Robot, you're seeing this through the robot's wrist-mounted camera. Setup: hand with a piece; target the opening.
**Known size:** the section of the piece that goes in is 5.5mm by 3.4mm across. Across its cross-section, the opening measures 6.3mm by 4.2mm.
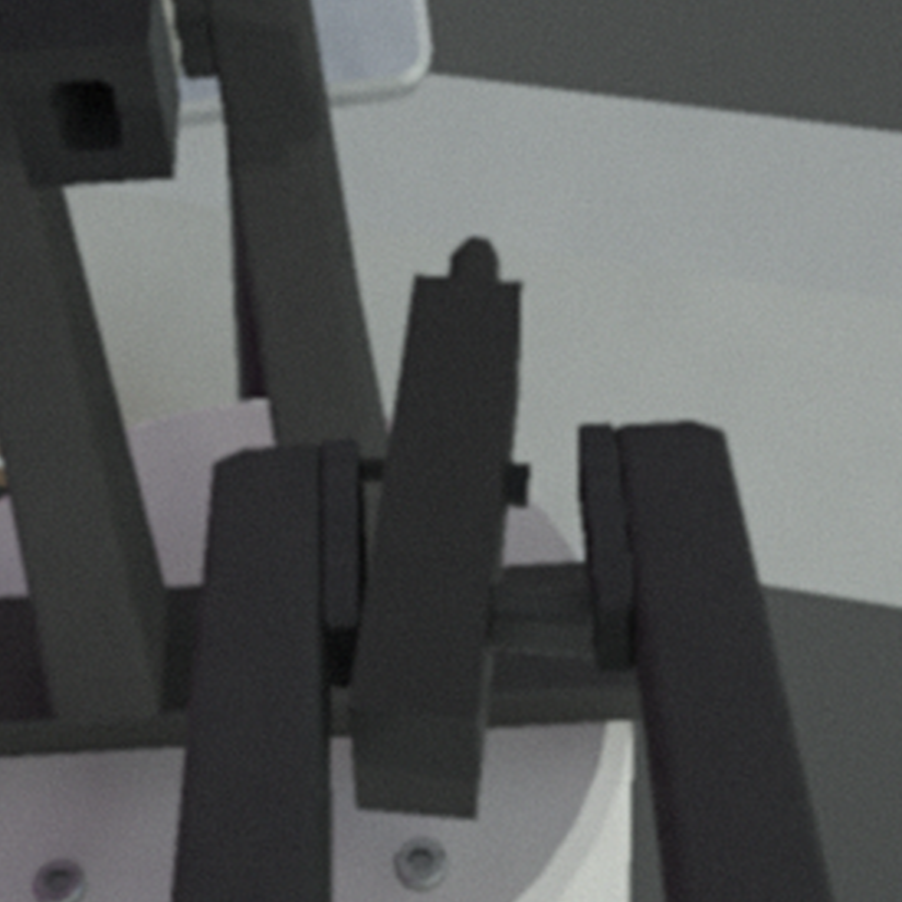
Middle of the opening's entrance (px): [87, 118]
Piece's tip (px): [478, 250]
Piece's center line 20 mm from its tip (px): [450, 475]
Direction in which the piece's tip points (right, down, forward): [0.12, -0.72, 0.69]
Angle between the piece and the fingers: 8°
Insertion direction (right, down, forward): [-0.02, -0.71, 0.70]
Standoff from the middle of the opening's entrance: 3 mm
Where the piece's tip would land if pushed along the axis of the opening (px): [476, 225]
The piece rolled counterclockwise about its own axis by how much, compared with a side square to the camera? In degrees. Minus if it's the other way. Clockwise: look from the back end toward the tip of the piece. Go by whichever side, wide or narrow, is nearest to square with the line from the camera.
+5
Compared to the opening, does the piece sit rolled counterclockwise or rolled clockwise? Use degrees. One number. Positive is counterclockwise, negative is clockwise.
-2
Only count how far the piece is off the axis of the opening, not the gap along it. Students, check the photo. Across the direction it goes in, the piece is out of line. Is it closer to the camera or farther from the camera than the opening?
Farther
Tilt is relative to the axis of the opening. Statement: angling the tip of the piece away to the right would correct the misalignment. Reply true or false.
false
